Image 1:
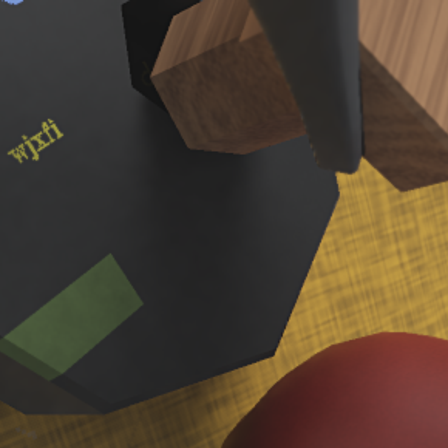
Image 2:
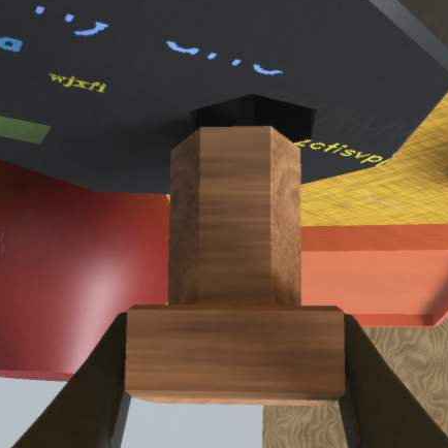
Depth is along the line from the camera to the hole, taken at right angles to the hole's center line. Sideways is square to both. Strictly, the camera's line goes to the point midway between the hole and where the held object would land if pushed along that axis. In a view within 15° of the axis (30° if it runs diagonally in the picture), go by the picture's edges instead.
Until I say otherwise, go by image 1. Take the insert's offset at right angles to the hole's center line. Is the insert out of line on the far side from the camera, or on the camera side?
On the far side from the camera, 0.8 mm.
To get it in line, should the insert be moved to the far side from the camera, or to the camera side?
To the camera side, 0.8 mm.
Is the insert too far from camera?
Yes
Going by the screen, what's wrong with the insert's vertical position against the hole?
It's low
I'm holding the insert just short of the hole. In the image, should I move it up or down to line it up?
up
